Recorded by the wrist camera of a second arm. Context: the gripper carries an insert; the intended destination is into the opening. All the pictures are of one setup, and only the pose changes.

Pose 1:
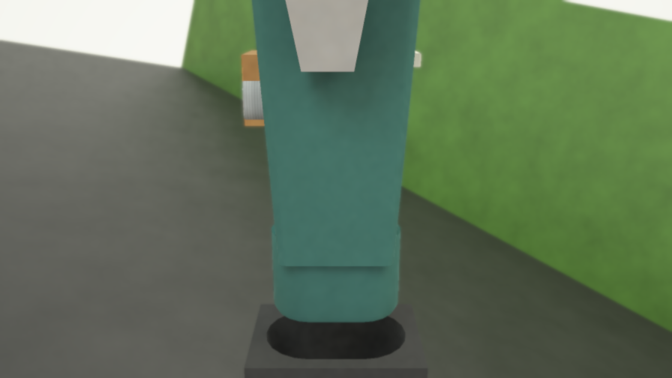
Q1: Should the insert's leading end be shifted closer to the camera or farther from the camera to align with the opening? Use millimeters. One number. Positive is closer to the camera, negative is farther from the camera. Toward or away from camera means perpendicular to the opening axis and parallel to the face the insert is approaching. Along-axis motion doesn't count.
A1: 0

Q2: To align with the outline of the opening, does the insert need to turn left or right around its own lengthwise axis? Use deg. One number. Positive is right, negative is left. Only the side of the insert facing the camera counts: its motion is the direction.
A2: 0.0

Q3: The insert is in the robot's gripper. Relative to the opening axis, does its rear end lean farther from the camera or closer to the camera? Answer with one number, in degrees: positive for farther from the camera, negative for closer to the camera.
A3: 0.0

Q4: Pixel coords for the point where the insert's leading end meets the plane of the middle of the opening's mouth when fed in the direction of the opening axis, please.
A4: [335, 332]

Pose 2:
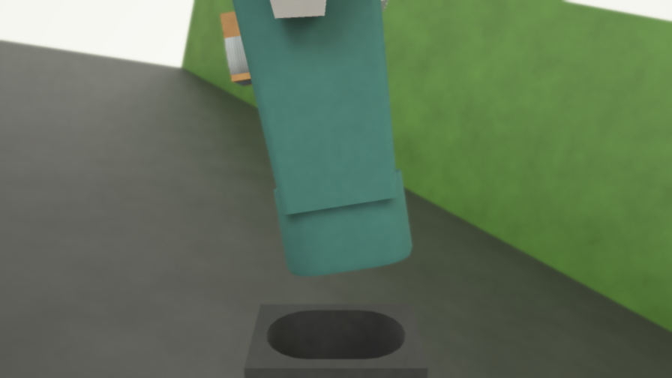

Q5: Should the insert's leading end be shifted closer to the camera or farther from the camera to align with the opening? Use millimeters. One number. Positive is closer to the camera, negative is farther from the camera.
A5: 0

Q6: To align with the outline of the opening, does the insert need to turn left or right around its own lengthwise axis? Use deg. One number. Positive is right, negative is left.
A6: -0.4

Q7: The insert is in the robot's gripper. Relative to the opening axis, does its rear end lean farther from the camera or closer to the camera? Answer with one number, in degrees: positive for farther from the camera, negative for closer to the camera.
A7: +10.7

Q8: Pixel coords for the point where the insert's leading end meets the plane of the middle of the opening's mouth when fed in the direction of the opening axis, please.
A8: [349, 332]
